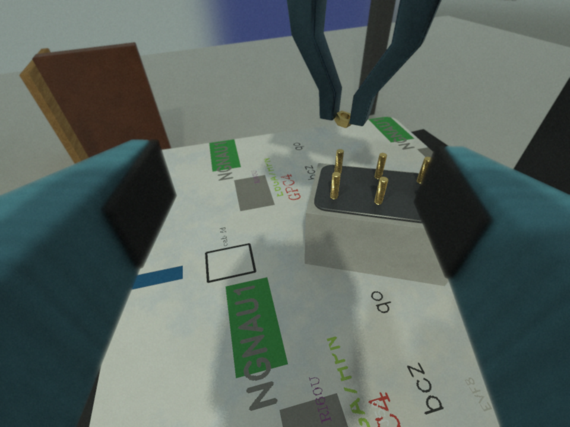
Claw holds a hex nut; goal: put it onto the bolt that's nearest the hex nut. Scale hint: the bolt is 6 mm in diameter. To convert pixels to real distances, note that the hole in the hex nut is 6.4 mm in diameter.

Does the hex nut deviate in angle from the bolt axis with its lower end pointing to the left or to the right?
Left

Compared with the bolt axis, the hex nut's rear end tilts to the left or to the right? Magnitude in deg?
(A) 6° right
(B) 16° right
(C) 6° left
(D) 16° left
B
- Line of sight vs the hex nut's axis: 60°
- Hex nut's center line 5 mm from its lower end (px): (345, 116)
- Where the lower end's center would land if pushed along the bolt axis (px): (336, 174)
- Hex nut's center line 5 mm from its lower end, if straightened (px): (343, 115)
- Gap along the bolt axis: 39.2 mm
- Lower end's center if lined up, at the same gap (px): (342, 122)
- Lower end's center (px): (342, 122)
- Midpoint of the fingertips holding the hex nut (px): (343, 118)
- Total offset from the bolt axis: 0.0 mm
